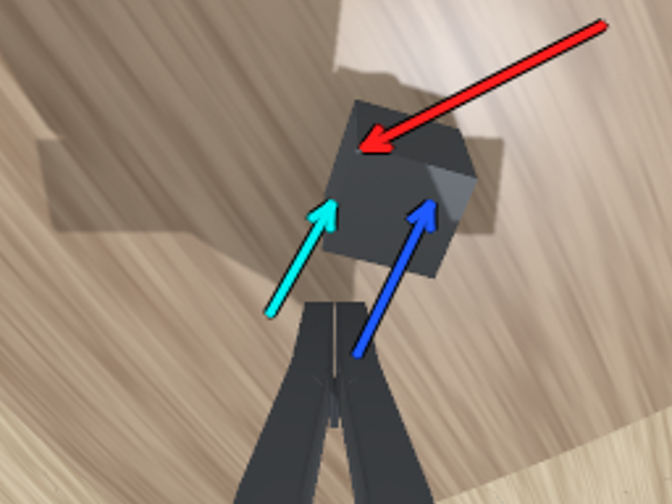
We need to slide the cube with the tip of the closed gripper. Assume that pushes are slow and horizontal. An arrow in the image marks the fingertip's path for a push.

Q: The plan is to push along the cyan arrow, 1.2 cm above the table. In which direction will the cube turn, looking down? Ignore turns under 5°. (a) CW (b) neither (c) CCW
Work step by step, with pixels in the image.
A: The push goes from (270, 313) to (331, 204).
In the image, it goes mostly up.
The center of mass is at (394, 187).
The push's line passes left of the center of mass.
Pushing up, left of the center of mass, turns it clockwise.
Answer: a
